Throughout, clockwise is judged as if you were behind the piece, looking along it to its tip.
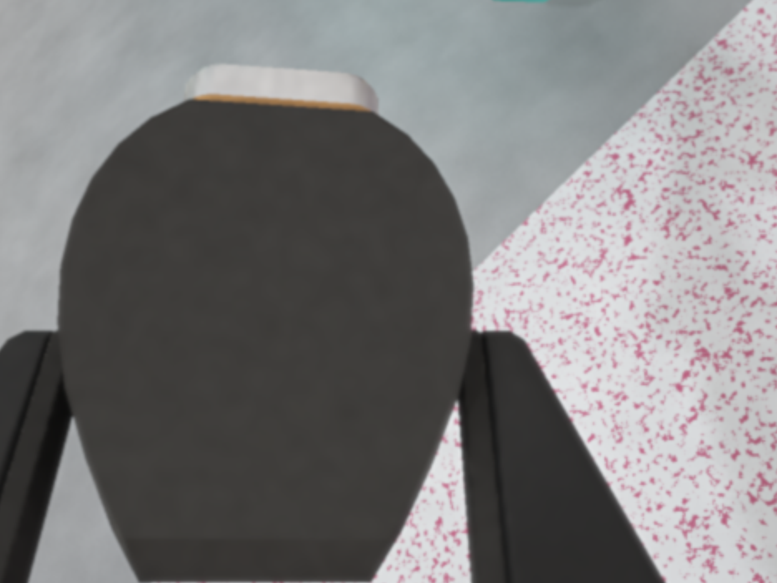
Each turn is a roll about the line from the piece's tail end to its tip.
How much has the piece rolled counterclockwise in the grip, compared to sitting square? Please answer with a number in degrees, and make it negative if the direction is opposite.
-7
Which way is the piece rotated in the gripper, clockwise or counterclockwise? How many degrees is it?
clockwise, 7°
